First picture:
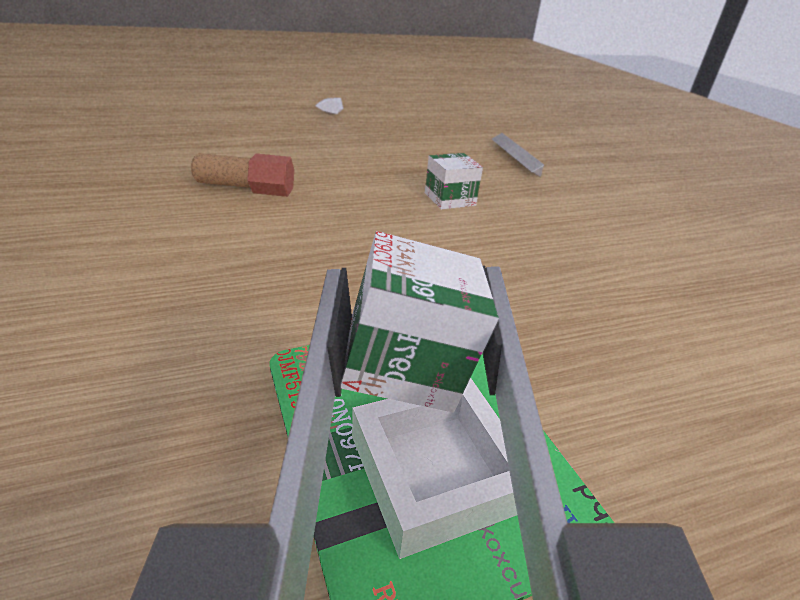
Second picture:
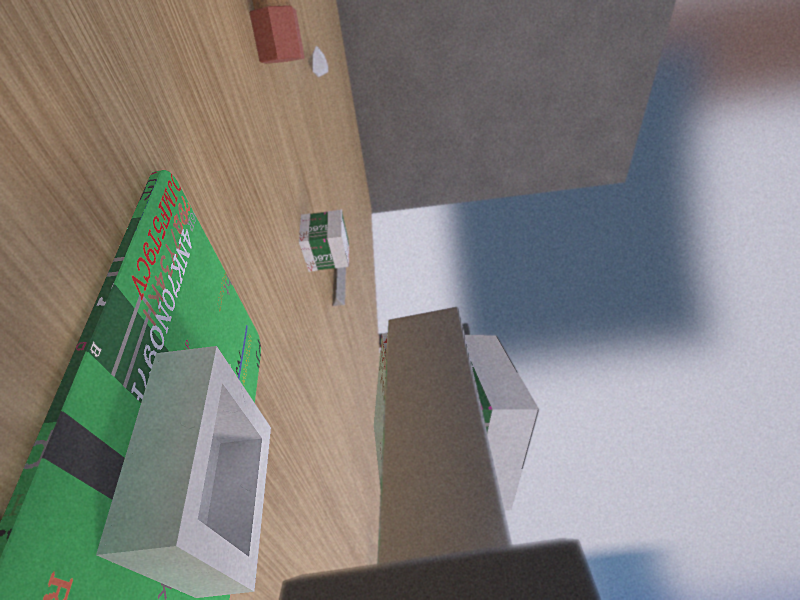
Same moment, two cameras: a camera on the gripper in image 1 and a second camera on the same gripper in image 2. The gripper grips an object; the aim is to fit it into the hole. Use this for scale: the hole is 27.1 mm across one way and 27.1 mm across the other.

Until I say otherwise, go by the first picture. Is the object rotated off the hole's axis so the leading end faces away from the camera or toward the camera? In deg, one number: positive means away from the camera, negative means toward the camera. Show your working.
If it were straight, the object would be seen about 47° from end-on
It's seen about 53° from end-on
Its back end leans 53 - 47 = 6° away from the camera, so its leading end points toward the camera
Answer: -6
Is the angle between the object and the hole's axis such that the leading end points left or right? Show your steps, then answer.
Leading end at (398, 363)
20 mm back along its center line: (426, 287)
If it were straight, that would be at (405, 288)
The difference has a component of 20.0 px right
At about 5.1 px/mm, that's 20.0 / 5.1 = 3.9 mm
Its back end leans asin(3.9 / 20) = 11° that way, so its leading end points left
Answer: Left
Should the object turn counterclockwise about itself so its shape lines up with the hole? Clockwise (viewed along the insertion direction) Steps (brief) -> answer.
Across its leading end, its midline runs from (345, 351) to (448, 374)
Matched to the hole, that would run from (347, 365) to (443, 361)
So it's rolled about 23° clockwise
Answer: Yes
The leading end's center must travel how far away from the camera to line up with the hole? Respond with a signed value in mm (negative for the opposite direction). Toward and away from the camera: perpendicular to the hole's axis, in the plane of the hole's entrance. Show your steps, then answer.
The first picture: leading end at (398, 363), hole at (442, 442)
The second picture: leading end at (382, 418), hole at (235, 471)
Let g be the gap along the axis, d the offset away from the first picture's camera, and s the offset to the right in the first picture
s ≈ -13.3 mm
In the first picture it looks 14.2 mm out along the axis: 0.62 g + 0.78 d + 0.06 s = 14.2
In the second picture it looks 26.1 mm out along the axis: 0.93 g + 0.29 d + 0.21 s = 26.1
Solving: g = 33.3 mm, d = -7.3 mm
Answer: 7.3
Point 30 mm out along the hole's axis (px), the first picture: (458, 360)
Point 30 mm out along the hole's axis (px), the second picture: (376, 455)
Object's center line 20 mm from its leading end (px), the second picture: (484, 418)
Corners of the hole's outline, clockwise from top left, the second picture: (222, 383), (262, 438), (249, 556), (197, 519)
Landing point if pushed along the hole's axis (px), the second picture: (208, 439)
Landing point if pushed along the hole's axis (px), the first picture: (389, 456)
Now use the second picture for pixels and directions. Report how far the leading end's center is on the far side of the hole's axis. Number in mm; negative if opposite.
-13.6
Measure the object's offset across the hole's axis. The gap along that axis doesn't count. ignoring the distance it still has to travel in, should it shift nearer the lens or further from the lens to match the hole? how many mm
further from the lens, 13.6 mm
